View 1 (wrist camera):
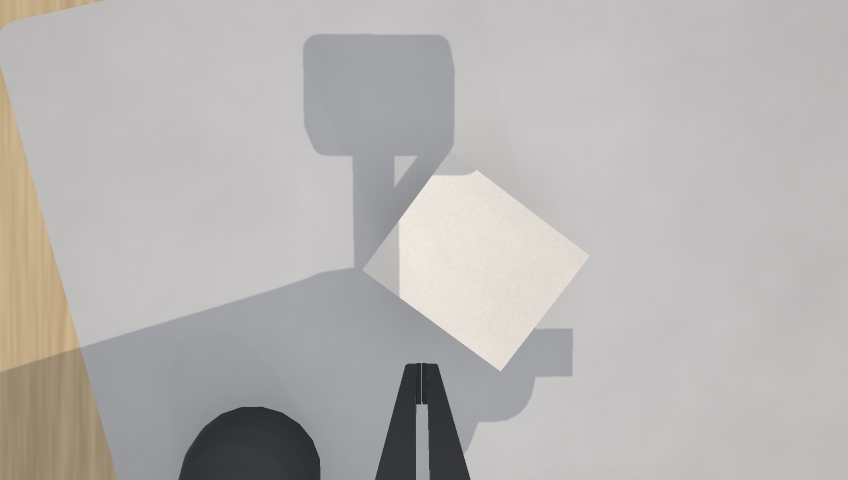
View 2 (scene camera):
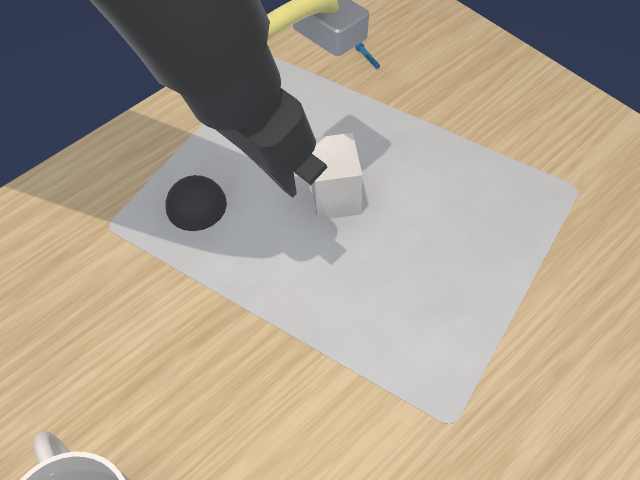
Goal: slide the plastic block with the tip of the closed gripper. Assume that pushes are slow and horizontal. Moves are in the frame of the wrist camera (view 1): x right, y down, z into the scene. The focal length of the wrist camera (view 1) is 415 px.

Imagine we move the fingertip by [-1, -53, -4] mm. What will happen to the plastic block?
It slides, and turns clockwise by about 35° (seen from above).

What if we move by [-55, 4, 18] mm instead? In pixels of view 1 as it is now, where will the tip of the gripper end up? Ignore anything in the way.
[282, 364]

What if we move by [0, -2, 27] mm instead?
[421, 342]
